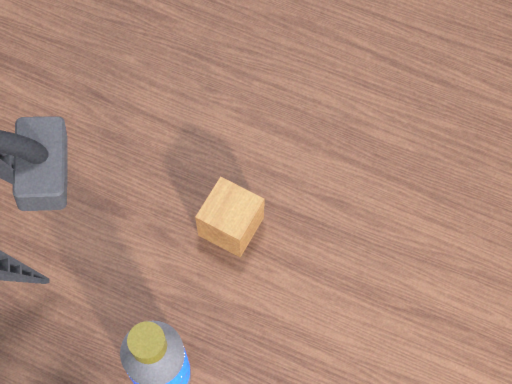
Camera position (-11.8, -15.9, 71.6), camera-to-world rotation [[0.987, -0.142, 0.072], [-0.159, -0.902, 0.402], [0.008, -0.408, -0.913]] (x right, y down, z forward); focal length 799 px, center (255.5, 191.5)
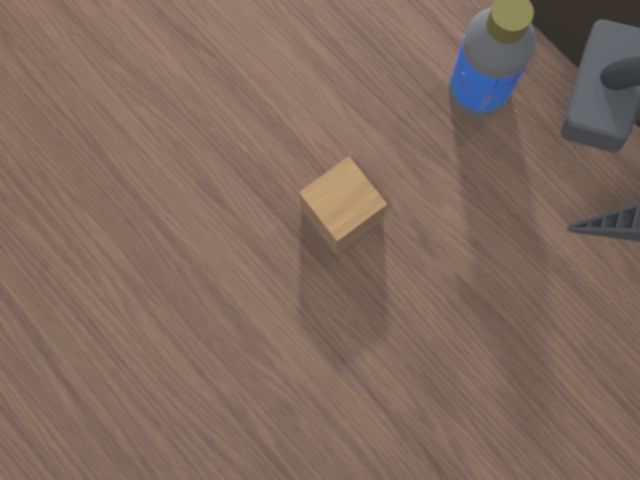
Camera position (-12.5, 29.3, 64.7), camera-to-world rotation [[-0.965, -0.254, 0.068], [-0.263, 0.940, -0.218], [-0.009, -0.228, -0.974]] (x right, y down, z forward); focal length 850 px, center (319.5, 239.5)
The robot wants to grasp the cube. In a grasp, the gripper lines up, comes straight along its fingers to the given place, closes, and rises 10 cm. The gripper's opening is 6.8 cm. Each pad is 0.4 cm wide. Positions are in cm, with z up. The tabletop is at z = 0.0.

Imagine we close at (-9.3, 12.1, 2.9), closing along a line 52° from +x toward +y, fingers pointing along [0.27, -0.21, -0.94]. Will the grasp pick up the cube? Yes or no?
Yes
